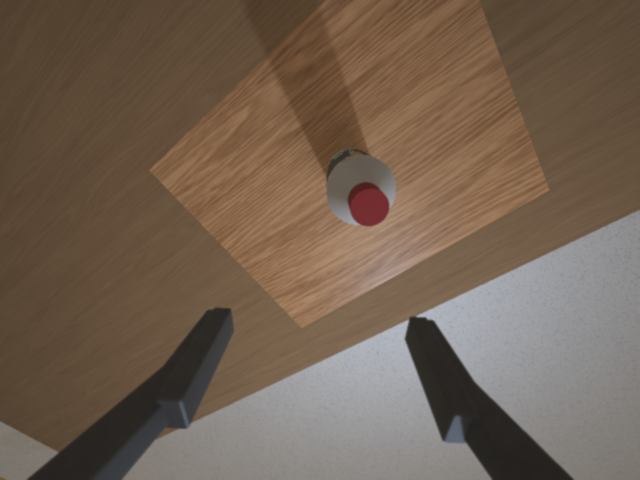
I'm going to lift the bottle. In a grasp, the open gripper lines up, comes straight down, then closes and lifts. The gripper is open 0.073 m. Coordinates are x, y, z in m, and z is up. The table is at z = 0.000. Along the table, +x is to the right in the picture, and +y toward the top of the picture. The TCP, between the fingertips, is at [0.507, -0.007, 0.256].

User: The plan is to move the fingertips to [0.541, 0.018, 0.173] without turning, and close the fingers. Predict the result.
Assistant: The fingers miss it, and close on air.

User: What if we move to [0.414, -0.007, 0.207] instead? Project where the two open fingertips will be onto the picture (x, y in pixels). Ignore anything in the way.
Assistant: [112, 260] and [229, 265]

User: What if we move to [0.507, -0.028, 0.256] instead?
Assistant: [239, 356] and [399, 364]

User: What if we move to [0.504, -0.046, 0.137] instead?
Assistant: [281, 263] and [359, 266]

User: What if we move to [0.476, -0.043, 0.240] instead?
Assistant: [196, 350] and [330, 357]

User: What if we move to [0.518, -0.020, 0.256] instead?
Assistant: [261, 343] and [427, 351]

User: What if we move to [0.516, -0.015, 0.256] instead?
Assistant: [254, 335] and [423, 343]

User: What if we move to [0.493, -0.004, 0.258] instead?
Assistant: [198, 317] and [374, 325]
